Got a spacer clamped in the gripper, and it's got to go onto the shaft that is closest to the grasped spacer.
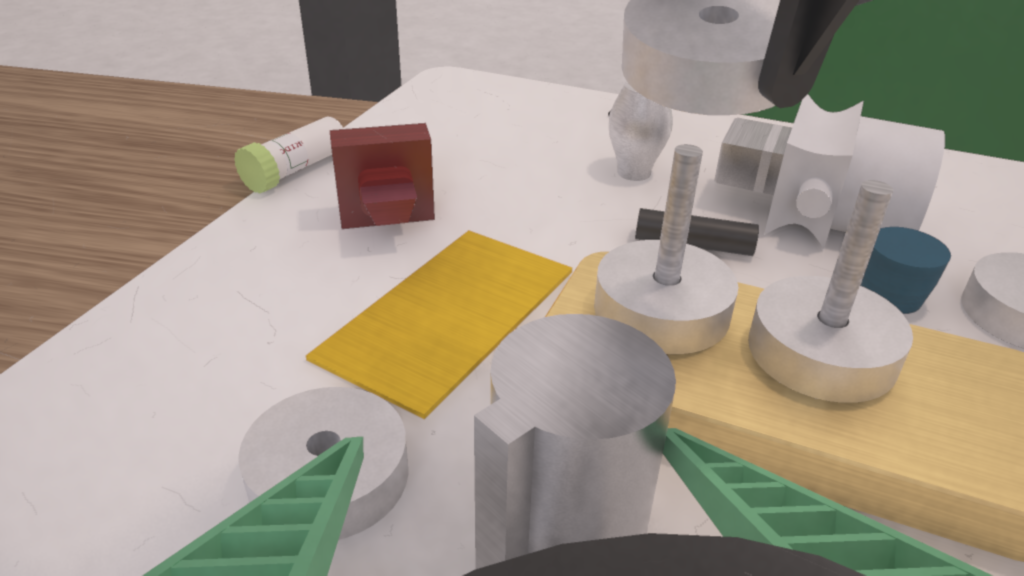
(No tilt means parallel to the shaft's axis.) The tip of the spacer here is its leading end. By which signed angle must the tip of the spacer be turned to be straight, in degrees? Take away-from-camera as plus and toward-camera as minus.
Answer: -10°

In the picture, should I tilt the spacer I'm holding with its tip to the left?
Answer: Yes

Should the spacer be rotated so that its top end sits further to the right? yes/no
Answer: yes

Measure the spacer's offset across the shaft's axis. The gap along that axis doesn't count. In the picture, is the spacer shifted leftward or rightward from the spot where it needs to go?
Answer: It's shifted rightward.

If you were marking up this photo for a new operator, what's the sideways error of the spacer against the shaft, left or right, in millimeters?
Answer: Right, 2.2 mm

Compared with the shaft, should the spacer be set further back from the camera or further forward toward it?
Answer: Further back
